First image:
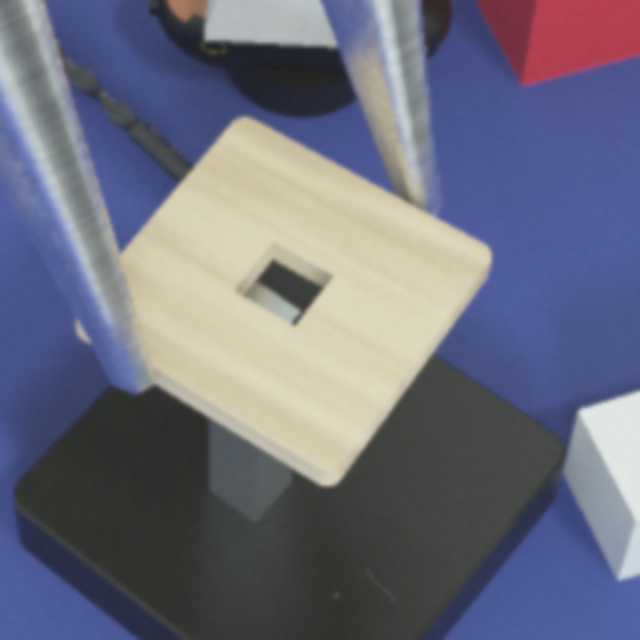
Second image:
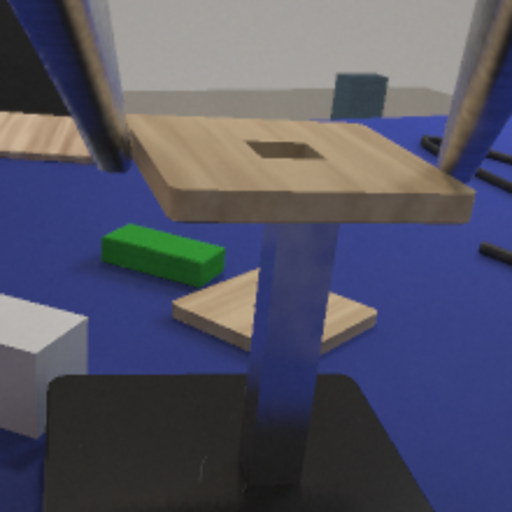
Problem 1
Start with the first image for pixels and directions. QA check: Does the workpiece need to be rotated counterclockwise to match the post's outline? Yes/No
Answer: No

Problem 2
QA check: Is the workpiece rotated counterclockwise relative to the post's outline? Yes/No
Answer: Yes

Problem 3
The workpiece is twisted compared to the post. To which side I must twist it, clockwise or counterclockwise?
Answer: Clockwise

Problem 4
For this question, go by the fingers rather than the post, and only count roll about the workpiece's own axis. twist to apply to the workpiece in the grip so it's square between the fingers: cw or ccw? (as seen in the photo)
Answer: cw

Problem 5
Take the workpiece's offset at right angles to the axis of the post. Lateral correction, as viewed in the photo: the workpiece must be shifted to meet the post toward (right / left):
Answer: Left

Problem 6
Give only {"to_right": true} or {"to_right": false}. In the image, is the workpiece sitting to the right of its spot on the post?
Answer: {"to_right": true}

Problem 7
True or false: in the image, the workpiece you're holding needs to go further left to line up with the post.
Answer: True

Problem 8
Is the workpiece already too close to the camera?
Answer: No

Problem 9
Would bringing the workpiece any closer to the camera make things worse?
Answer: No
